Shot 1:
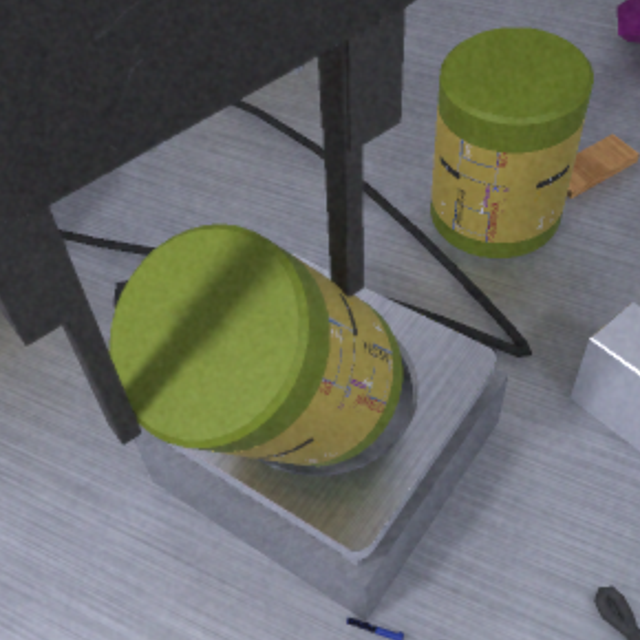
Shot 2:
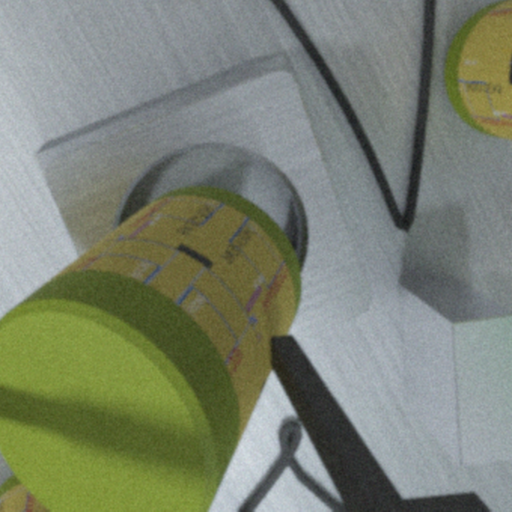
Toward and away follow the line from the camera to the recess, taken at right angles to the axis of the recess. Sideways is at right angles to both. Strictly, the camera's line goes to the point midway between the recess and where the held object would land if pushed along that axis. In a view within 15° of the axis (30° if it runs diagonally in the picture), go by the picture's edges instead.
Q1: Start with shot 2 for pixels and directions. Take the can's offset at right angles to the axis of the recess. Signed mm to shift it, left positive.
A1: -4.8 mm

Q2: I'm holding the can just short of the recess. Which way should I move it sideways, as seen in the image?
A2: Right.

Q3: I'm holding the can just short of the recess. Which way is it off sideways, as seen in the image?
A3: Left.

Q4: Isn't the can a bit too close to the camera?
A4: No

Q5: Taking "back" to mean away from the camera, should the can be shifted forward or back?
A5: forward

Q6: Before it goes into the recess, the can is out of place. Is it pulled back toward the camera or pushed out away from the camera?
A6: Pushed out

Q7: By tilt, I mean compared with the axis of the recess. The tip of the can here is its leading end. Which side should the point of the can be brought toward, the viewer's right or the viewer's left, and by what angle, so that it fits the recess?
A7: The viewer's left, 30°
